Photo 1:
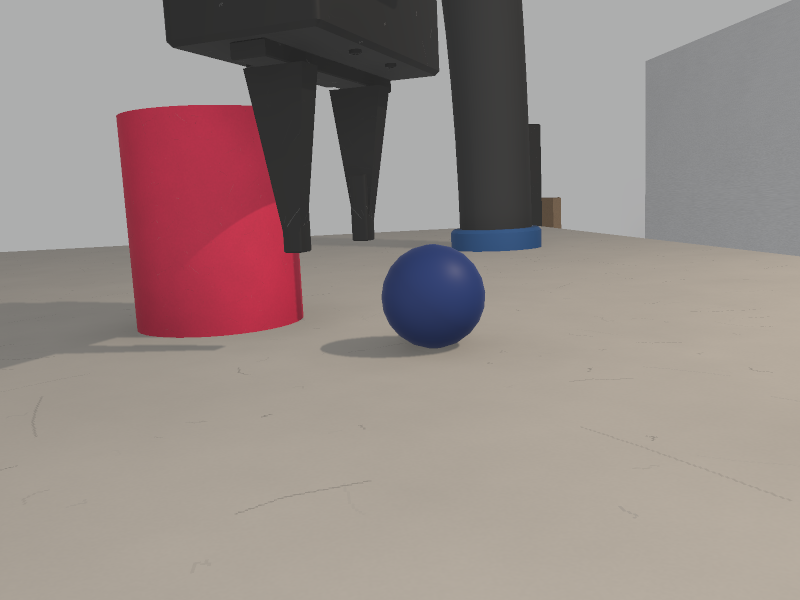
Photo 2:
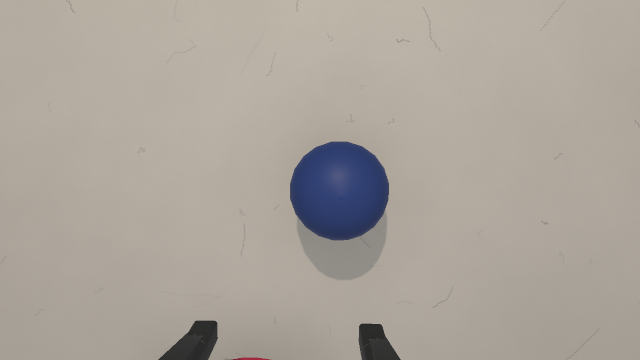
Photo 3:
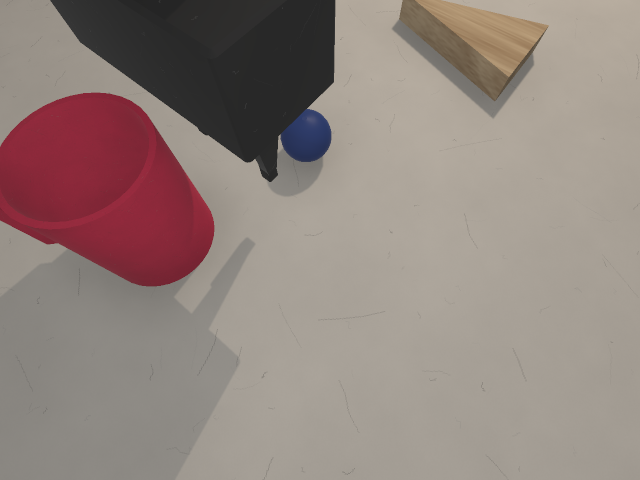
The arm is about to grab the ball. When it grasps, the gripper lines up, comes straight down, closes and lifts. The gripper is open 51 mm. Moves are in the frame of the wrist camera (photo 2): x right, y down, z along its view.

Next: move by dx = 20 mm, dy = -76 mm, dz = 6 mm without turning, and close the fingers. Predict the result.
The fingers miss it, and close on air.
